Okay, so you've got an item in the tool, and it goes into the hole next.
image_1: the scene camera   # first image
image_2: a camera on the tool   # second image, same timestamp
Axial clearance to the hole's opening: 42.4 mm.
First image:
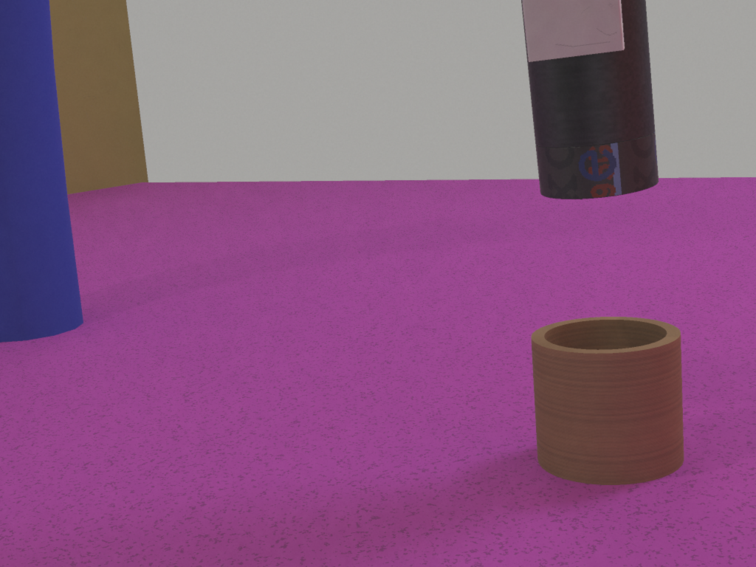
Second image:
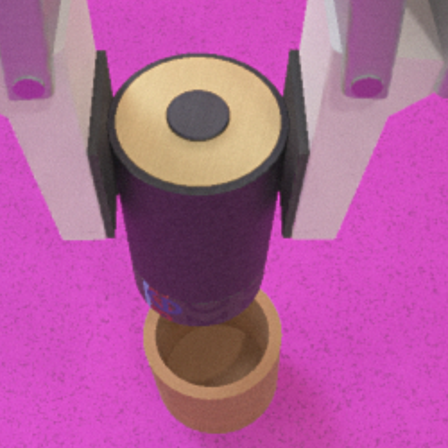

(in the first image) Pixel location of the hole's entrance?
x=604, y=333
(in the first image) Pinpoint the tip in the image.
x=598, y=188
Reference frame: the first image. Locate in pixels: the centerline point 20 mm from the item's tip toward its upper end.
x=592, y=117
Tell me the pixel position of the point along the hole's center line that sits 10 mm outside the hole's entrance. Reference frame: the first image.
x=603, y=300
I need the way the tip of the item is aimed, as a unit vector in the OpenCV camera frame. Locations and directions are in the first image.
[0.14, 0.96, 0.24]
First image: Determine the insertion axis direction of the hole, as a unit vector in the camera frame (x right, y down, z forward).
[0.08, 0.98, 0.19]
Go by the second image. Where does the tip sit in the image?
x=198, y=266
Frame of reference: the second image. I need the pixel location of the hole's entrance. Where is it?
x=212, y=332
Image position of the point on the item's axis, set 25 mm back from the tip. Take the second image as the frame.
x=198, y=216
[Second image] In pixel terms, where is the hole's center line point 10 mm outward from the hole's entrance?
x=210, y=319
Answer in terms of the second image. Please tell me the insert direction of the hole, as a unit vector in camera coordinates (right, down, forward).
[0.08, 0.35, 0.93]
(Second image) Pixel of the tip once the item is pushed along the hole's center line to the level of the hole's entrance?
x=207, y=333
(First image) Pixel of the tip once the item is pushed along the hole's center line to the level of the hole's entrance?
x=604, y=332
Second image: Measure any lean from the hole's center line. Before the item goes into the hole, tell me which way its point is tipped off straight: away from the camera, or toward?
Away
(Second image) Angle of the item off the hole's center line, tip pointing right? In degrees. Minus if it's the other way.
-3
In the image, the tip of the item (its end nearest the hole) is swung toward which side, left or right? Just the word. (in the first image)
right
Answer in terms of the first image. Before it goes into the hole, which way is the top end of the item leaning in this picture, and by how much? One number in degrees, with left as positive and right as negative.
3°
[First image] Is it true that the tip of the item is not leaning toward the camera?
Yes
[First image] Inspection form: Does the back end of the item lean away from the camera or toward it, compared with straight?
The back end leans 3° toward the camera.
